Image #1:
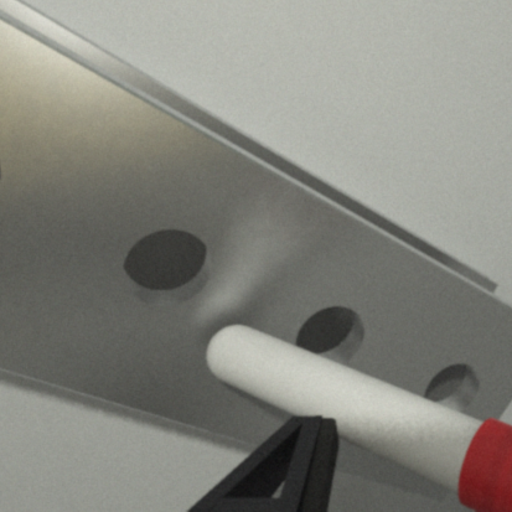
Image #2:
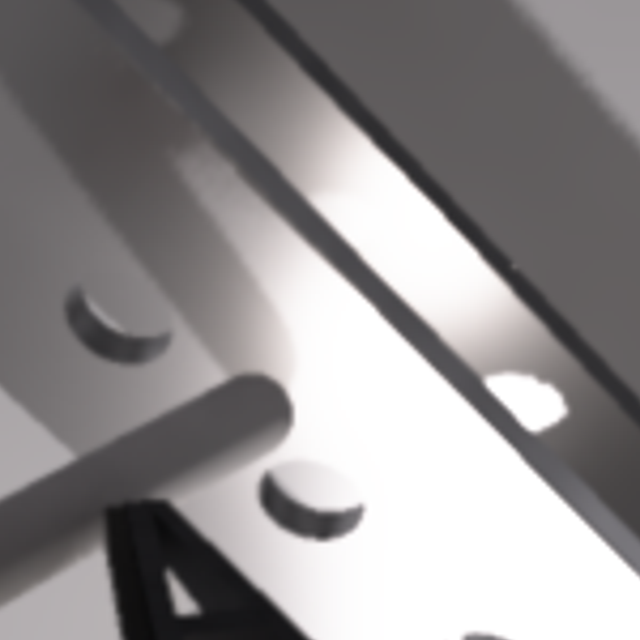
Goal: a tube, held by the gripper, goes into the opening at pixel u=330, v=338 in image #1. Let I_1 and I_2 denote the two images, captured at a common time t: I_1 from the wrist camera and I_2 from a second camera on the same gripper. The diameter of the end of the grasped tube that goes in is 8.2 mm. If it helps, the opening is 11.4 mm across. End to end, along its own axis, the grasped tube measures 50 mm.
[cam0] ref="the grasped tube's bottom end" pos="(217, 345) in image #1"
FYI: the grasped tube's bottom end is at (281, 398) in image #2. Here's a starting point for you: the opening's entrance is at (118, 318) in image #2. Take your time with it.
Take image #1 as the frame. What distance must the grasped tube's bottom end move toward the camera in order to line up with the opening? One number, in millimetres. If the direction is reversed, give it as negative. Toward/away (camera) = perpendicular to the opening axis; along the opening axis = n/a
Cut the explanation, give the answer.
-9.0

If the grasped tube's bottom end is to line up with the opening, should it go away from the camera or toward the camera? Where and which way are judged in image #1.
Away

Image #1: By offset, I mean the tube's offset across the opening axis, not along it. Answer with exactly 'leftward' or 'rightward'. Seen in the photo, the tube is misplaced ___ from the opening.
leftward

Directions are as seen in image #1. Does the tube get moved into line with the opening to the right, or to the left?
right

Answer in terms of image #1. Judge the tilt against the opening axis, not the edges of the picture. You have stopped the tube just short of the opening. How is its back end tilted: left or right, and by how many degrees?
Right, 31°
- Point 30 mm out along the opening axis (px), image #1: (409, 465)
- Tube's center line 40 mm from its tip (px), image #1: (457, 451)
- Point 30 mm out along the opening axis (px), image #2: (3, 523)
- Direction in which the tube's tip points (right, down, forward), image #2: [0.78, -0.40, 0.47]
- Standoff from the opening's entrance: 0.8 mm
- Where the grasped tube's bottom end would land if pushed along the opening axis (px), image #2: (283, 393)
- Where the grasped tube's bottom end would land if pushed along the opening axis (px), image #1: (216, 342)
